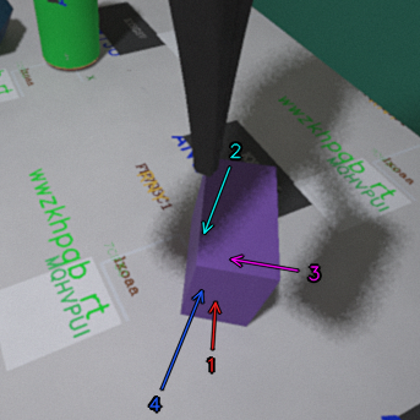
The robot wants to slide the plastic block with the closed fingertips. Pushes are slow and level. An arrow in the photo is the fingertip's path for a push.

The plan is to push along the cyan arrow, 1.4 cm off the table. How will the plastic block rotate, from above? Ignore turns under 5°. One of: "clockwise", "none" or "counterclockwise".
counterclockwise
